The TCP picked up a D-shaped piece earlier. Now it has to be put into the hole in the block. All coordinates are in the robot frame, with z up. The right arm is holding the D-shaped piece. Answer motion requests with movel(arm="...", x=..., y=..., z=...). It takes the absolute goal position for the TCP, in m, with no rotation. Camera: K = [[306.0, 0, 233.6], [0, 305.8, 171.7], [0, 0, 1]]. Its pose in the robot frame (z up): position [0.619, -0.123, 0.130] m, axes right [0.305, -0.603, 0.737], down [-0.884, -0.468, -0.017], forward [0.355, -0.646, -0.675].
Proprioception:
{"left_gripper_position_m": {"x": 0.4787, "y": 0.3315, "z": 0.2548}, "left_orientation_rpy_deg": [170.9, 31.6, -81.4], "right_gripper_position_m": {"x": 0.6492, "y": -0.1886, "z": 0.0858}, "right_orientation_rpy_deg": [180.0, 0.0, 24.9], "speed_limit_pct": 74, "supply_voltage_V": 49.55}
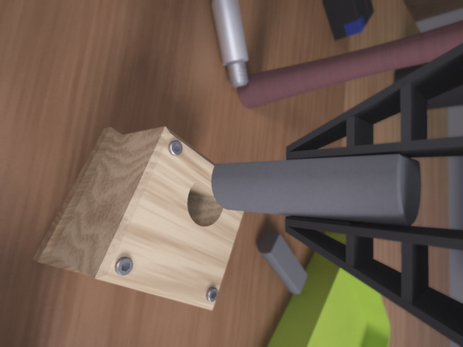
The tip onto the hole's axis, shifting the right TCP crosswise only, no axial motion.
movel(arm="right", x=0.6451, y=-0.1973, z=0.0858)
